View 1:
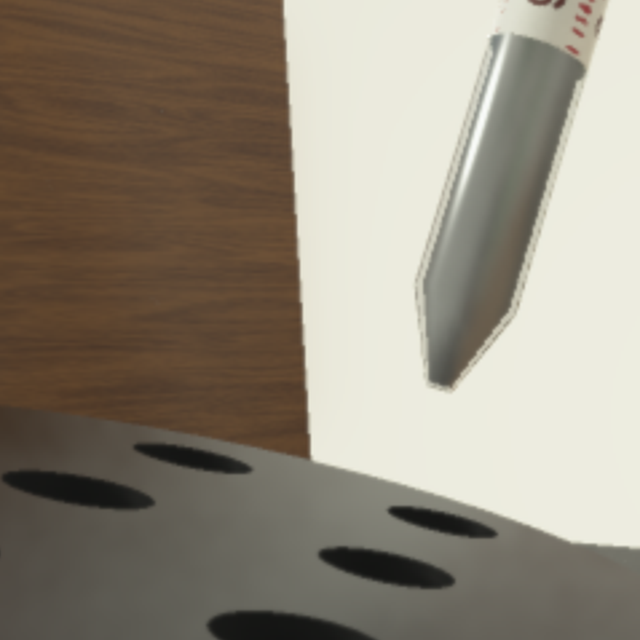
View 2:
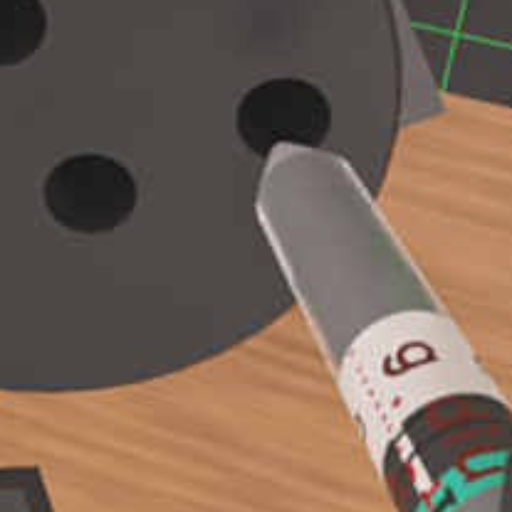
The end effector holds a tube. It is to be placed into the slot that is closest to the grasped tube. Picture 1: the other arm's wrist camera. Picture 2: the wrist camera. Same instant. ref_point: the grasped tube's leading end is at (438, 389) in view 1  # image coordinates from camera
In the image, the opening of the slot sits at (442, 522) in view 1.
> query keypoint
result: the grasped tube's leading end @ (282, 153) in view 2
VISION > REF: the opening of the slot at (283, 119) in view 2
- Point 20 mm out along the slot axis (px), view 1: (473, 407)
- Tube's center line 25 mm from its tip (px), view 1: (481, 248)
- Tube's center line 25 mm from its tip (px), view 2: (324, 228)
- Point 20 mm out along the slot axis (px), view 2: (295, 176)
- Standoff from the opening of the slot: 21.5 mm
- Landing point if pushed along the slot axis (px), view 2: (271, 94)
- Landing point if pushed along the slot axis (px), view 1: (406, 512)
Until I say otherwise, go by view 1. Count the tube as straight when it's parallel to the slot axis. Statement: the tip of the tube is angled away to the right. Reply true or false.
false
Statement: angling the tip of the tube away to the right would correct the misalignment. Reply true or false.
true
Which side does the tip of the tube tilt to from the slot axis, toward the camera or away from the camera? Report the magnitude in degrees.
Toward, 10°
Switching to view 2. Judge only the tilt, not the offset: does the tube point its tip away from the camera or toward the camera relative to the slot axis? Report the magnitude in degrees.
Away, 2°
